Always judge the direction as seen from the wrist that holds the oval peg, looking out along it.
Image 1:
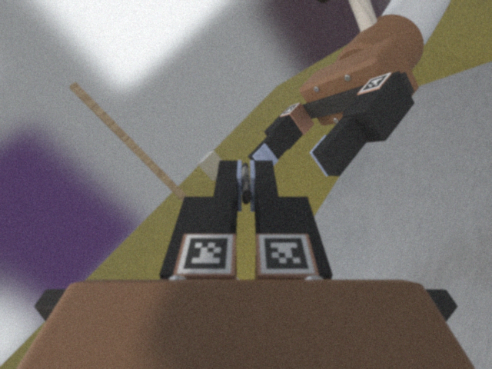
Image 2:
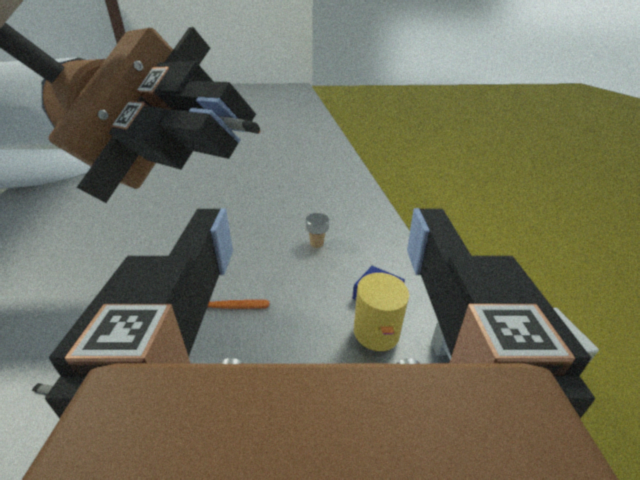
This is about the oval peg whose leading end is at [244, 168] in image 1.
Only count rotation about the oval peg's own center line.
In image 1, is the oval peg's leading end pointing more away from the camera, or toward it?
away
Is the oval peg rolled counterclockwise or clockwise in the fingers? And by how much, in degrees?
clockwise, 8°
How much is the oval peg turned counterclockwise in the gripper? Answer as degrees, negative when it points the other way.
-8
